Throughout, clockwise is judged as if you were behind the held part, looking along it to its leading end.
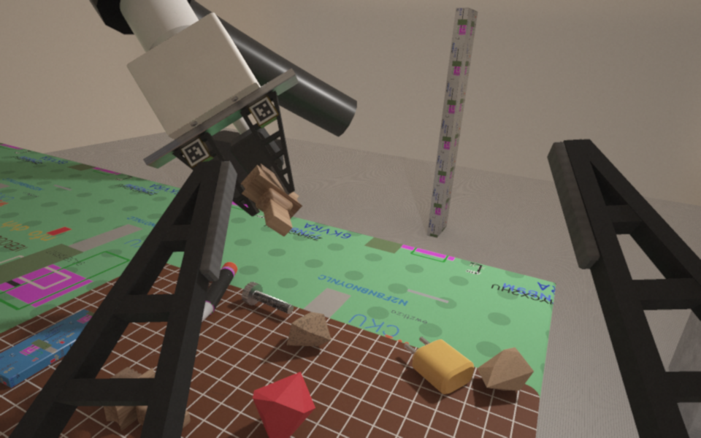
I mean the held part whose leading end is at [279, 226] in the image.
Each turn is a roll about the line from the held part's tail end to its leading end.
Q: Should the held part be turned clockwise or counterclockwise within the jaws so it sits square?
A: Counterclockwise
